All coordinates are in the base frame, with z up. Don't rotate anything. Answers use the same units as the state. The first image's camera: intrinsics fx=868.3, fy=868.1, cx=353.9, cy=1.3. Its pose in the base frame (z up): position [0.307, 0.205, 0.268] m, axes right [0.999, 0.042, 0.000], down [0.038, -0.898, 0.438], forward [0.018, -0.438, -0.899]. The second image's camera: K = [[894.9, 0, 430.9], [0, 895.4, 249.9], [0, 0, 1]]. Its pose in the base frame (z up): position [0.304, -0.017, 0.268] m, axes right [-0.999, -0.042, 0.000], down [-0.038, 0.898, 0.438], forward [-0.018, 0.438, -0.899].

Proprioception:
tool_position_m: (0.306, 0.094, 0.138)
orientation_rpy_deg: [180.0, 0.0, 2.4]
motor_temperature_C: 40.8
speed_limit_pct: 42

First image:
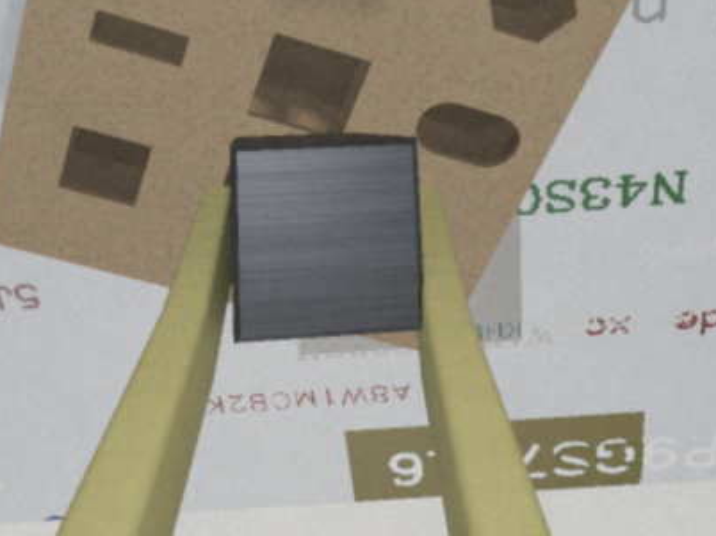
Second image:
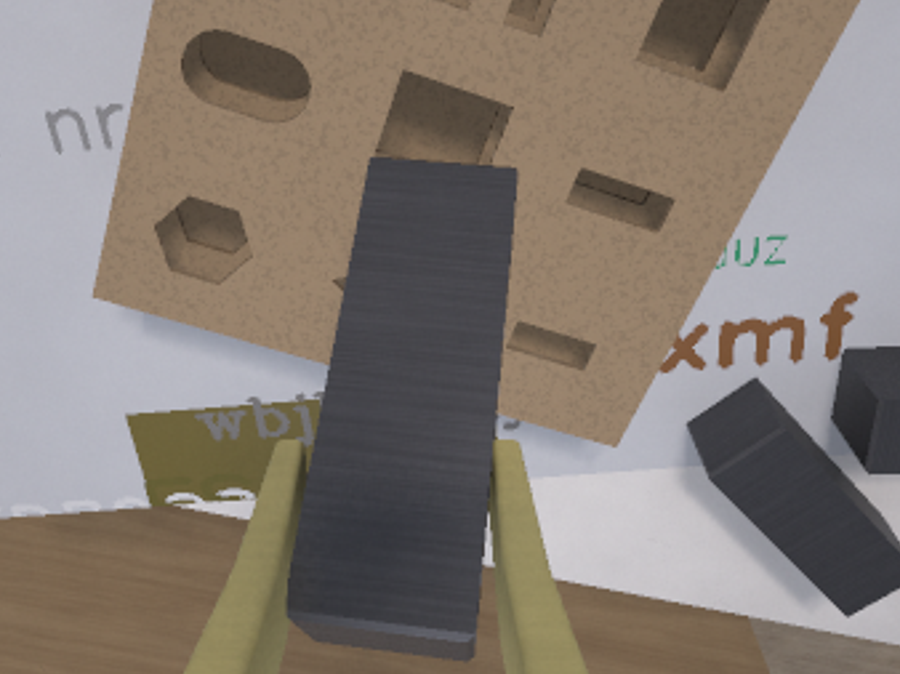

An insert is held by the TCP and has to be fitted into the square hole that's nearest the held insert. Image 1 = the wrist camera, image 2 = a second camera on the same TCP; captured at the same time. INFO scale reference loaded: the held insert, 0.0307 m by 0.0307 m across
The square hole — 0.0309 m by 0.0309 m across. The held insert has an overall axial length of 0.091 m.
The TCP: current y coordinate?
0.094 m
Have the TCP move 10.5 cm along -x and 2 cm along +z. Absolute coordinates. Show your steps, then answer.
Now at (0.306, 0.094, 0.138)
Move by (-0.105, 0.000, 0.020)
x: 0.306 - 0.105 = 0.201
y: 0.094 + 0.000 = 0.094
z: 0.138 + 0.020 = 0.158
=> (0.201, 0.094, 0.158)
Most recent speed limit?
42%
